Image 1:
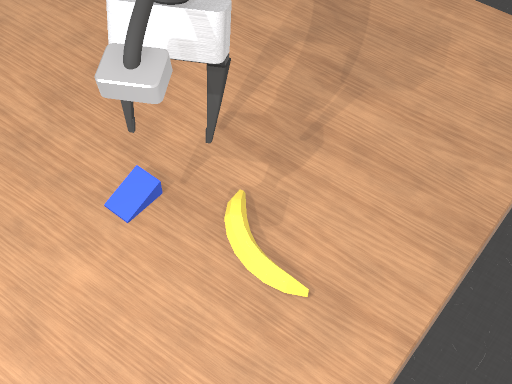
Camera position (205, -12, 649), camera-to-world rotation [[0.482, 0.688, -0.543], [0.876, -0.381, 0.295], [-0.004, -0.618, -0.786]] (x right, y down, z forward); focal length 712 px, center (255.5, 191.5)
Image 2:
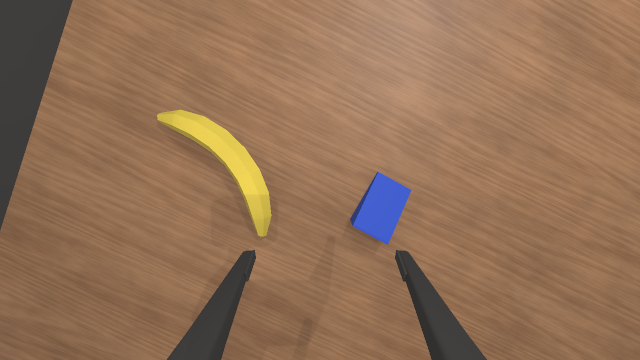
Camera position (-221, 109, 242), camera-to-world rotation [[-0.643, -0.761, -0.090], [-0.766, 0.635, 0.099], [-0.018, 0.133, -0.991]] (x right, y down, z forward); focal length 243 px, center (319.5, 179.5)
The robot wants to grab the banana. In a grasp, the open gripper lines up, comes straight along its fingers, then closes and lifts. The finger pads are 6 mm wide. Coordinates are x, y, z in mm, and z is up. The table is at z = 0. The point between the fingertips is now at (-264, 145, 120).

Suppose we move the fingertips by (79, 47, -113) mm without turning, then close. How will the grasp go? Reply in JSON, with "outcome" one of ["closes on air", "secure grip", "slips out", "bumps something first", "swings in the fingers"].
{"outcome": "secure grip"}

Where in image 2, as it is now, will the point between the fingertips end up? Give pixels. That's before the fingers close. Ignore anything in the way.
(236, 173)

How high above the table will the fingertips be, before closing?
7 mm

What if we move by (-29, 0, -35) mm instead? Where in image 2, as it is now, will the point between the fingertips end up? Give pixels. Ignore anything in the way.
(351, 262)

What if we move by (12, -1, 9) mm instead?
(311, 242)

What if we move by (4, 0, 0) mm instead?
(320, 248)
